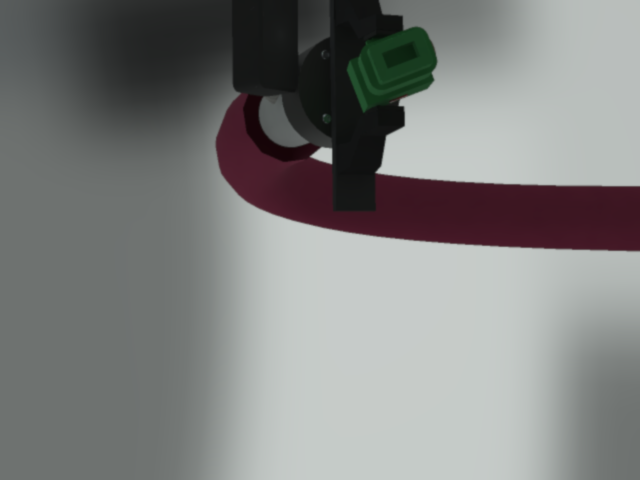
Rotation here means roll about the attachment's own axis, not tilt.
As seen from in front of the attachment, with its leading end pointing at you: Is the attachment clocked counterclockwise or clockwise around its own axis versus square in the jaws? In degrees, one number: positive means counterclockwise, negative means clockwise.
+20

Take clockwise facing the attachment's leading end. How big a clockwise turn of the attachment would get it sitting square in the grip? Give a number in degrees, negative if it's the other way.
+20
